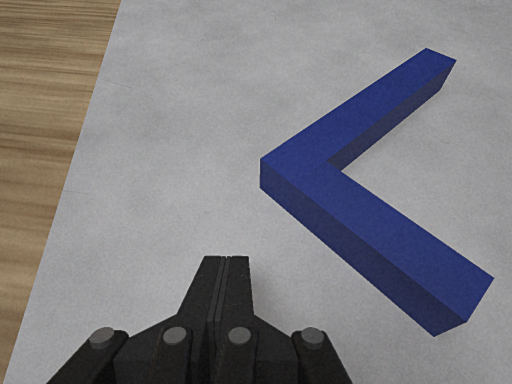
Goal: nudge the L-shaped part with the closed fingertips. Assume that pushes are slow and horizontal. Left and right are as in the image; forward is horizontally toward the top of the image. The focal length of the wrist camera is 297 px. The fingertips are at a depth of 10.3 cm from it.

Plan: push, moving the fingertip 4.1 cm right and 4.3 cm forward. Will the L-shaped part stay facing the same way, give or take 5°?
Yes.

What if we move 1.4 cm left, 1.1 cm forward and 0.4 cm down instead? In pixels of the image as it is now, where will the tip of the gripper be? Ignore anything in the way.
(192, 259)

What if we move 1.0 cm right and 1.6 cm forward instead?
(256, 243)

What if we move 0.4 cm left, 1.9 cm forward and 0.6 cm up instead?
(217, 227)

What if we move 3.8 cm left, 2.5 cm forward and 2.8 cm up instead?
(106, 179)

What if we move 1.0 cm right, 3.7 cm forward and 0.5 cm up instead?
(255, 190)
